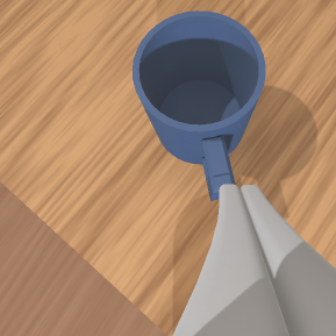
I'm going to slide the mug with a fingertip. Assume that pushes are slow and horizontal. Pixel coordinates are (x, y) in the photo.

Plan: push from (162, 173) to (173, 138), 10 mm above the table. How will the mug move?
It slides, and turns clockwise by about 15° (seen from above).
